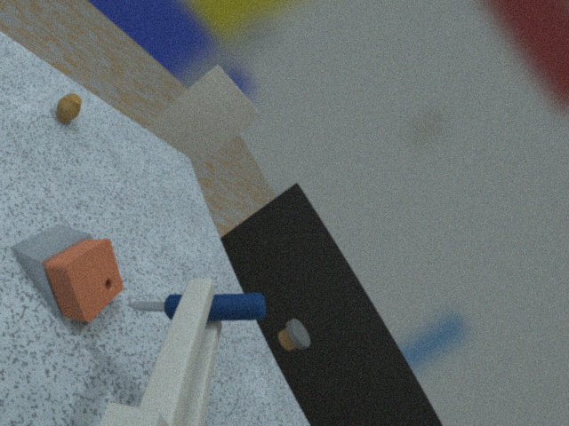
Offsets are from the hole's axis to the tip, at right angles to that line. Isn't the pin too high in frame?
No

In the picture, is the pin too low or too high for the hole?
It's too low in the picture.

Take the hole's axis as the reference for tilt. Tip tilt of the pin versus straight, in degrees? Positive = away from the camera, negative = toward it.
-5°

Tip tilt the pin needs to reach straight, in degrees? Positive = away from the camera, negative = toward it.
+5°

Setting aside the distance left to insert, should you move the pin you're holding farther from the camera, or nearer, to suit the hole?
Farther

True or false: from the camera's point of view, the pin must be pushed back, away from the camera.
True
